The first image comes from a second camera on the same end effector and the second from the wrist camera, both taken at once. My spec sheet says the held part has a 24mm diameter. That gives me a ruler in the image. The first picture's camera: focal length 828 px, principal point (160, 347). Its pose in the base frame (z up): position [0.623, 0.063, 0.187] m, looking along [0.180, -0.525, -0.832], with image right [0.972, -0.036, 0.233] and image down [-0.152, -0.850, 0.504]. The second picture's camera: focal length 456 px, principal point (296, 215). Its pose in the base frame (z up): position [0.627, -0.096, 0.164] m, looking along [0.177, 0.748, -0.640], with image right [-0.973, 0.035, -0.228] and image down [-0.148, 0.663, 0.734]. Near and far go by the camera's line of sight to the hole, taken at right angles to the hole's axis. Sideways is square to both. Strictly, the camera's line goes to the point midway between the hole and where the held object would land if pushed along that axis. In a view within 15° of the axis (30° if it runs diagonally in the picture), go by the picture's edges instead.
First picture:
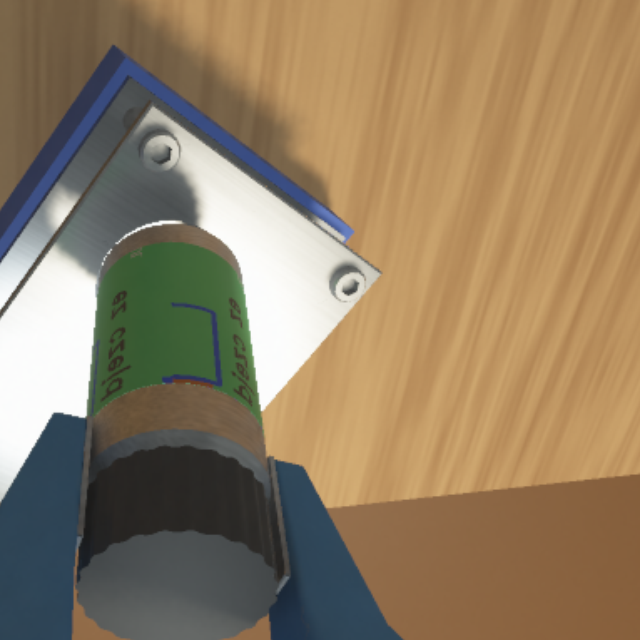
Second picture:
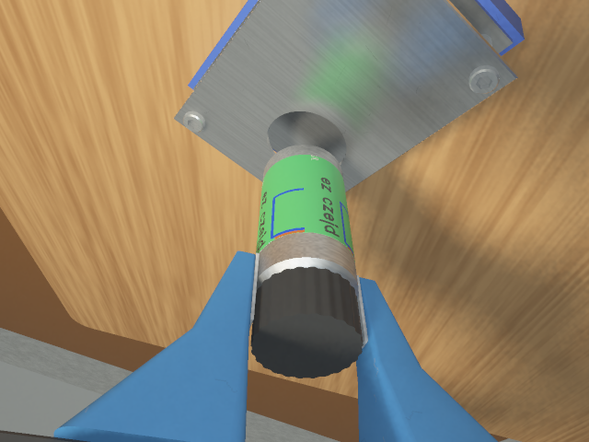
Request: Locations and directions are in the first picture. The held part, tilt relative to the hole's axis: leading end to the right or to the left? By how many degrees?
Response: 16° right

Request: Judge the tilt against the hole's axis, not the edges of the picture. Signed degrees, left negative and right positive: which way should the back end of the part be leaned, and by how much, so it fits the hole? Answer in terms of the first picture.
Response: +16°

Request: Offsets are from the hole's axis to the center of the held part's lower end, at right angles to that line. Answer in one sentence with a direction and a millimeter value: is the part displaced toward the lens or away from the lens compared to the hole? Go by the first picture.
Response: It is displaced 5 mm toward the lens.

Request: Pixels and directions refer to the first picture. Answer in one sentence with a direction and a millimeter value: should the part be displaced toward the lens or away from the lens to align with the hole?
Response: It should be displaced 5 mm away from the lens.

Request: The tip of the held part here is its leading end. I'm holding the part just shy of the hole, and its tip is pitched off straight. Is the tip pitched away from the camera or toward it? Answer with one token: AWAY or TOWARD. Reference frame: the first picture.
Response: TOWARD

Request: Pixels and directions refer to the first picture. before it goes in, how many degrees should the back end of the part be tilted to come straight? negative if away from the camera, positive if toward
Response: +2°
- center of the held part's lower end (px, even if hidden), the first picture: (170, 278)
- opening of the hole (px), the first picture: (164, 286)
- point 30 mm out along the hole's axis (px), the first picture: (211, 375)
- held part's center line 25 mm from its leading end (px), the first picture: (172, 378)
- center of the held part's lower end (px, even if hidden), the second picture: (302, 175)
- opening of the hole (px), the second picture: (306, 145)
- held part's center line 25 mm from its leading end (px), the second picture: (304, 229)
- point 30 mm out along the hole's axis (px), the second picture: (281, 217)
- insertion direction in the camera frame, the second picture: [0.23, -0.73, 0.64]
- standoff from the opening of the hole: 8 mm
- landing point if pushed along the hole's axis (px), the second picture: (308, 158)
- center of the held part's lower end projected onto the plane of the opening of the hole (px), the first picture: (160, 259)

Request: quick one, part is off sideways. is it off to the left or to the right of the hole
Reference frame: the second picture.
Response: to the right

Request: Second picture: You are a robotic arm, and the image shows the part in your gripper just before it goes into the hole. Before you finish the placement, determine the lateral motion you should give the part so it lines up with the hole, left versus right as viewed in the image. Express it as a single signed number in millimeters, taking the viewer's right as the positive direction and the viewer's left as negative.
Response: -2 mm
